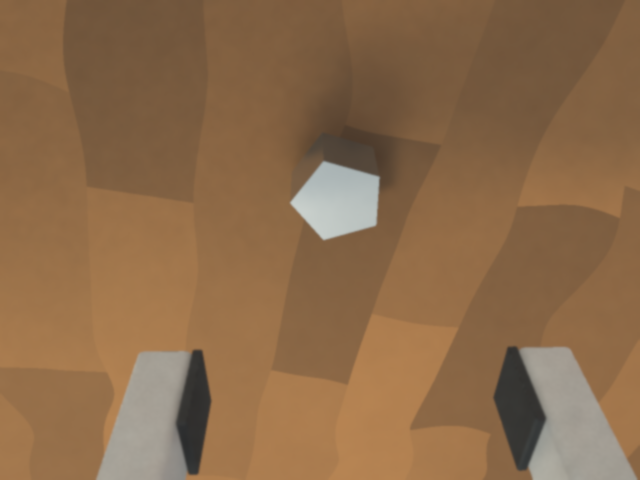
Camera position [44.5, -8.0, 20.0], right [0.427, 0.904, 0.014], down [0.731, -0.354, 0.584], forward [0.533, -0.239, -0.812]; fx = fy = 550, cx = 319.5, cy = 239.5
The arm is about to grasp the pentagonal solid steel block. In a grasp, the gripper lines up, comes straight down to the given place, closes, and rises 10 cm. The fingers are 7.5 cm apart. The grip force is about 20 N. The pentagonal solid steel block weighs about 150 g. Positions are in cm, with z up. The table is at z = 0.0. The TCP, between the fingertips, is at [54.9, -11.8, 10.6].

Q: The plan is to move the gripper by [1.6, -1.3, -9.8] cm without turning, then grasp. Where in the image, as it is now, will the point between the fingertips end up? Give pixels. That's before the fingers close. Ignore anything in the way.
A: [326, 223]

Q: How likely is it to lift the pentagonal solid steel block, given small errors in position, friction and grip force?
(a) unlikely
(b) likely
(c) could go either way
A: c

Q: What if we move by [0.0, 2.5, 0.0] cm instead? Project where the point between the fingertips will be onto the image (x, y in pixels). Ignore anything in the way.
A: [445, 344]

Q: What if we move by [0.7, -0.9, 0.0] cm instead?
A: [335, 399]
